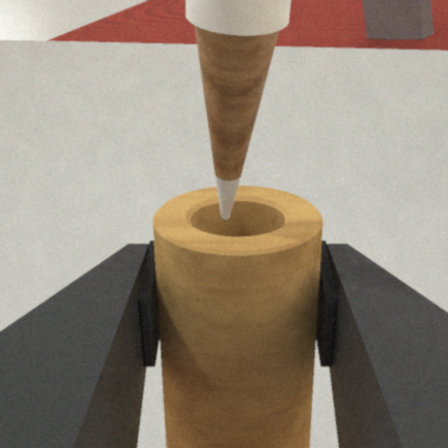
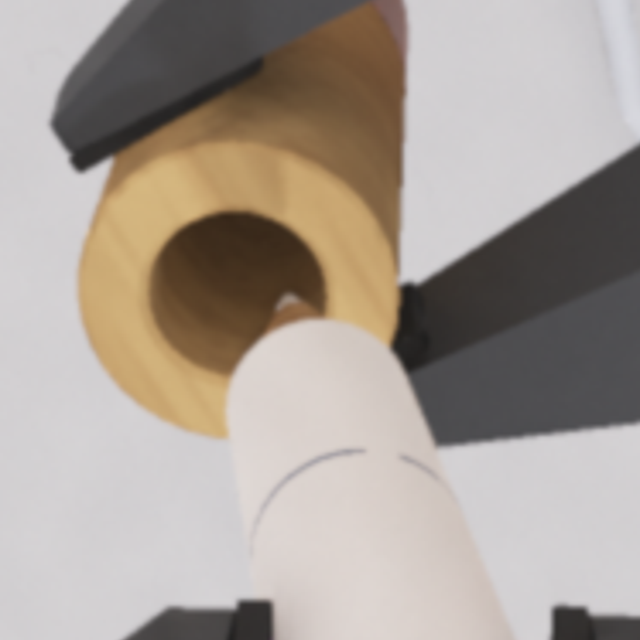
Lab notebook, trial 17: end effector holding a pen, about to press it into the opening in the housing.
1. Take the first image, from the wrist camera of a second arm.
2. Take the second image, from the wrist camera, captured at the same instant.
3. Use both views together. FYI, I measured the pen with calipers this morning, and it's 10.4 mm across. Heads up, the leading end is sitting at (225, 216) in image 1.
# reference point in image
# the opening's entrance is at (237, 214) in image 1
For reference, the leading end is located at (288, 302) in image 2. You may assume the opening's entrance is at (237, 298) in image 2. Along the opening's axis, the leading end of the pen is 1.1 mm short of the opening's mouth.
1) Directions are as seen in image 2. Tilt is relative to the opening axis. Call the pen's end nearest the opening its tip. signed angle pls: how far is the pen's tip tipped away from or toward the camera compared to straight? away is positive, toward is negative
+9°

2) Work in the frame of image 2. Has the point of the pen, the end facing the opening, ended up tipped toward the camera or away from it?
Away from it

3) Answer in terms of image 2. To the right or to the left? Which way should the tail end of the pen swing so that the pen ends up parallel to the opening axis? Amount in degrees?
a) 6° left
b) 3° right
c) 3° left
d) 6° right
a

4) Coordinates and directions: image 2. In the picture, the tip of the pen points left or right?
left

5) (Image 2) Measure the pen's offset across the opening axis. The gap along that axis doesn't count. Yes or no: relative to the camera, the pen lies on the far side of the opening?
No

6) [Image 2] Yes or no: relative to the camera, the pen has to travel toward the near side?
No

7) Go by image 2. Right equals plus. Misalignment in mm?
3.4 mm

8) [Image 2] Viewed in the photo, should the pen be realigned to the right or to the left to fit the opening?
Left
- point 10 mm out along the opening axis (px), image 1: (237, 137)
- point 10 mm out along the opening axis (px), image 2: (225, 360)
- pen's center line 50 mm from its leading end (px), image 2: (364, 570)
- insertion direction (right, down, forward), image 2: [0.01, -0.50, 0.86]
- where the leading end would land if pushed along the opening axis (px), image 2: (289, 296)
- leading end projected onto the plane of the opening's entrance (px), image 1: (225, 225)
